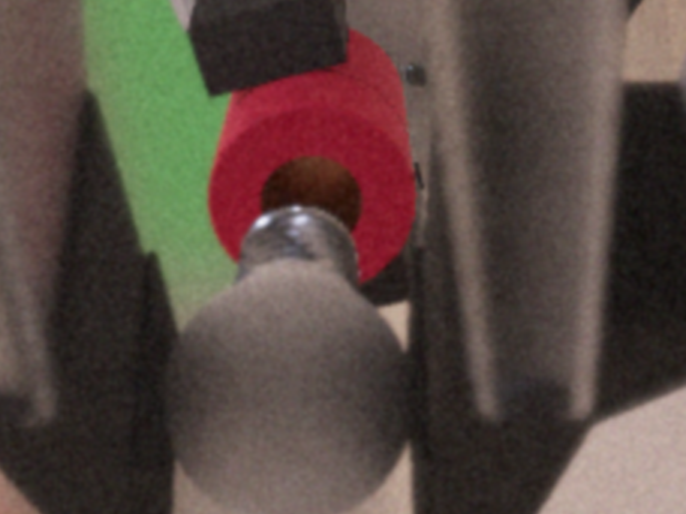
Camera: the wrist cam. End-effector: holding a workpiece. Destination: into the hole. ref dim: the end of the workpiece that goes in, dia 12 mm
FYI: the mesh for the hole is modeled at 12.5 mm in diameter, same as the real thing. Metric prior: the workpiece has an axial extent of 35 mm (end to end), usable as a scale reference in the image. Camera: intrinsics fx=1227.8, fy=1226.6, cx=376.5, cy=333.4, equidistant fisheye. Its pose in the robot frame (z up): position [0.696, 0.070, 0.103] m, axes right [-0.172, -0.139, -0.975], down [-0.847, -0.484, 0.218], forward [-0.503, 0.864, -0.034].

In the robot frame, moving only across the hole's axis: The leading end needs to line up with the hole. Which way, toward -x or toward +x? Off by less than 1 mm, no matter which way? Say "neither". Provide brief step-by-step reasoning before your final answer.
Move to the right ≈ 0.9 mm, along [-0.26, -0.12, -0.96]
Move further from the camera ≈ 6.5 mm, along [-0.97, 0.03, 0.26]
x: 0.9 × -0.26 + 6.5 × -0.97 = -6.5 mm
Answer: -x
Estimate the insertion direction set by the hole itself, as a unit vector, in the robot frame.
[0.00, 0.99, -0.12]
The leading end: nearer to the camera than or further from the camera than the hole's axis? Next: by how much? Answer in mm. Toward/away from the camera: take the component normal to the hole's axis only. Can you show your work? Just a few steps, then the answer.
Leading end at (299, 258), hole at (311, 203)
Gap along the axis ≈ 27.6 mm
Pushed straight in, it lands at (307, 153)
Its miss has a component of 50.2 px nearer to the camera
Scale that way ≈ 7.67 px/mm
Offset = 50.2 / 7.67 = 6.5 mm
Answer: 6.5 mm nearer
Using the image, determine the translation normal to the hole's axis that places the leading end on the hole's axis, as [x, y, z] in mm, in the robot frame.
[-6.6, 0.1, 0.8]
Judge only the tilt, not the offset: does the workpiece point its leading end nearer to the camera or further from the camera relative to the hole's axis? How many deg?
0 degrees
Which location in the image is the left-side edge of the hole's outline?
(259, 200)
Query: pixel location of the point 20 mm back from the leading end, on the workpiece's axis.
(290, 367)
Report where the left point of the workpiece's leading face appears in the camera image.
(240, 254)
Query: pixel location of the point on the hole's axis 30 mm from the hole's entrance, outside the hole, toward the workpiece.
(303, 328)
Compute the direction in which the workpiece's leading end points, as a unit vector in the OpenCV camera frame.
[-0.02, -0.51, 0.86]
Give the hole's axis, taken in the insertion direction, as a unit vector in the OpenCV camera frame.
[-0.02, -0.51, 0.86]
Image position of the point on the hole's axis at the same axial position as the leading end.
(304, 316)
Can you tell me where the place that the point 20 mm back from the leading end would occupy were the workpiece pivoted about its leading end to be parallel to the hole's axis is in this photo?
(290, 366)
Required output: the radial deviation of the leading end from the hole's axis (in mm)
6.6
